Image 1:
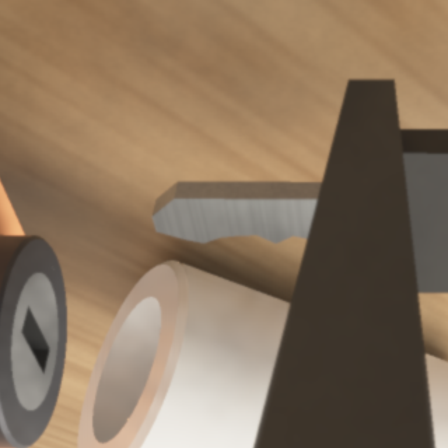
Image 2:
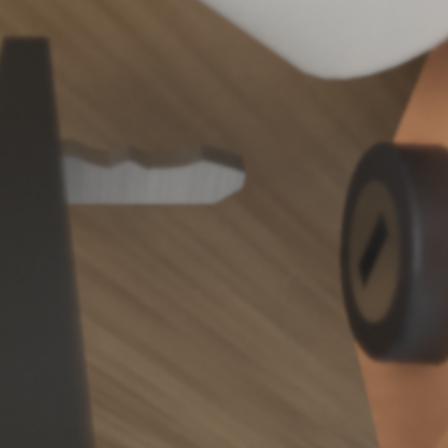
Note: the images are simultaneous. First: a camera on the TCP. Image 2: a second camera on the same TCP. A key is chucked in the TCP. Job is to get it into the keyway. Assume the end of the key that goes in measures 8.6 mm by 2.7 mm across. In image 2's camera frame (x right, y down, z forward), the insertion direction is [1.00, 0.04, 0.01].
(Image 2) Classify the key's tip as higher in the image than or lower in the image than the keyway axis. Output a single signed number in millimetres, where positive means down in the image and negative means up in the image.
-8.0
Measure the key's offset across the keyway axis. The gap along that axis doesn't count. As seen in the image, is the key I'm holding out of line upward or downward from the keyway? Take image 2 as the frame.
upward
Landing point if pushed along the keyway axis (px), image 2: (338, 176)
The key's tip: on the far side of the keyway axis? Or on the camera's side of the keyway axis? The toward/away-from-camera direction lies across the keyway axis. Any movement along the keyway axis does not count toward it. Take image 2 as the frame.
Far side
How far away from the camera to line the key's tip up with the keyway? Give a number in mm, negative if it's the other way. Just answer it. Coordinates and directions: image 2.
-12.4
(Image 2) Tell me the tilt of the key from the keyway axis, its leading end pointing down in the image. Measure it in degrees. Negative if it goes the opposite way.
-2
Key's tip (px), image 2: (241, 171)
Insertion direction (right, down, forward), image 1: [-1.00, -0.02, -0.04]
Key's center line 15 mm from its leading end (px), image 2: (113, 171)
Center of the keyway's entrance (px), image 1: (35, 340)
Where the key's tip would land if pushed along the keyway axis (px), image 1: (55, 213)
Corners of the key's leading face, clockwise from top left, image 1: (156, 198), (160, 213), (156, 231), (151, 216)
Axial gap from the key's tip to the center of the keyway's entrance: 11.3 mm
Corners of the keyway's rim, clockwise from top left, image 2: (382, 209), (389, 234), (364, 290), (358, 266)
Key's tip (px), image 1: (156, 215)
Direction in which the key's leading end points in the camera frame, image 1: [-1.00, -0.01, 0.00]
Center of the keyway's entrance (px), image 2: (373, 250)
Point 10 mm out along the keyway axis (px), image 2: (276, 246)
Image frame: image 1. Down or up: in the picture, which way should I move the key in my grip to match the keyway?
down
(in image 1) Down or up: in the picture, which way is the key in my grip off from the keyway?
up
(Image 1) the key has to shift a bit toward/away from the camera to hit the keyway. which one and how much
toward, 4.9 mm
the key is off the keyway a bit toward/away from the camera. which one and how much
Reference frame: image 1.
away, 4.9 mm
